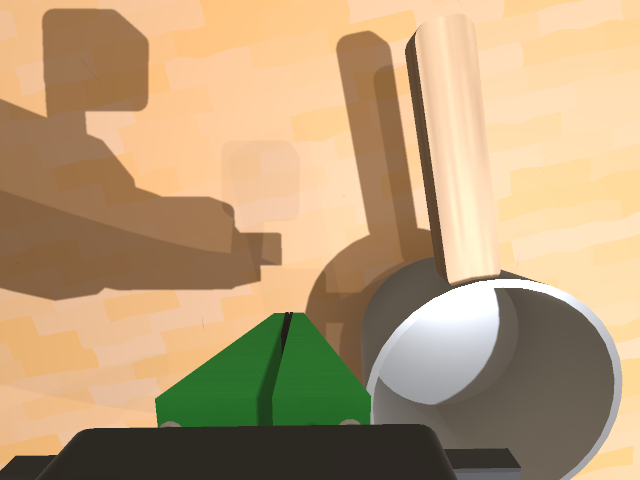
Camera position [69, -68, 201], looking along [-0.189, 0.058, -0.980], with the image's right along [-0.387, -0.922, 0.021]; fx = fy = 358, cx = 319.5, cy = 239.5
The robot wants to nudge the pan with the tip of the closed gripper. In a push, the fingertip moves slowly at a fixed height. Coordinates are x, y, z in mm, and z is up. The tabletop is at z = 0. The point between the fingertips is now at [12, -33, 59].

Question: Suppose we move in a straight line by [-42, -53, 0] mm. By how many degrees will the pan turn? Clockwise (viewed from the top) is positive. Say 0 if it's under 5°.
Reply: 0
